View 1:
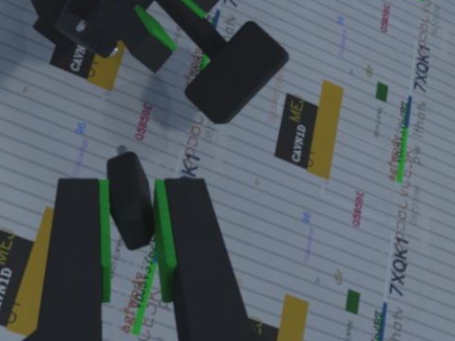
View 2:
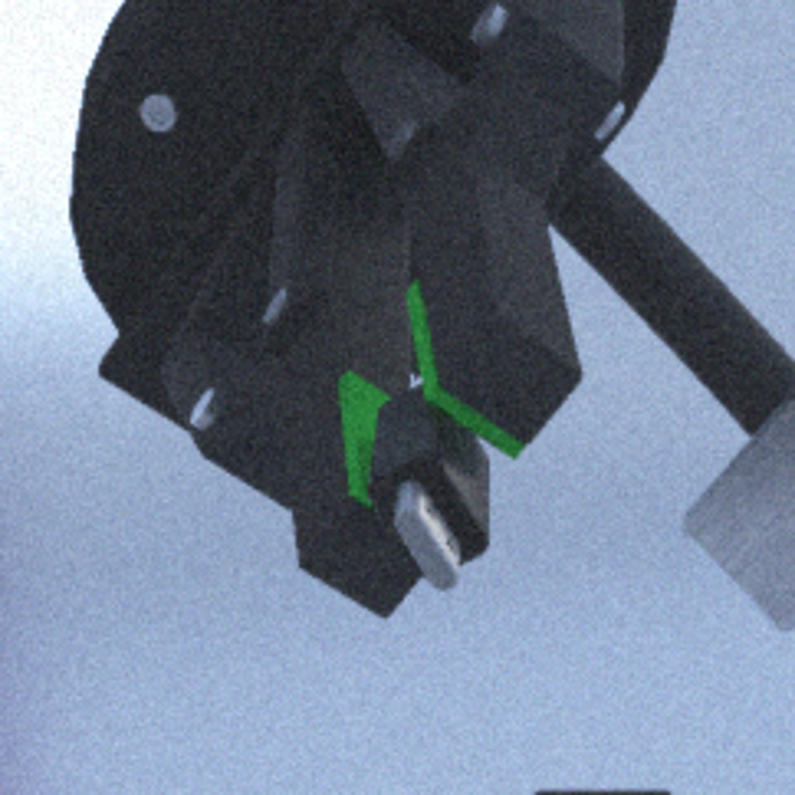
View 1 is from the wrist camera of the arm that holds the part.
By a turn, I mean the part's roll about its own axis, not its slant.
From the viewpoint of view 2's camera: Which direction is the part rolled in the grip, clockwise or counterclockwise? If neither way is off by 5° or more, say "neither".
Clockwise

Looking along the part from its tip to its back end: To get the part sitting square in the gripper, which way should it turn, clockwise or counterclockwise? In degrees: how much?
Counterclockwise, 23°
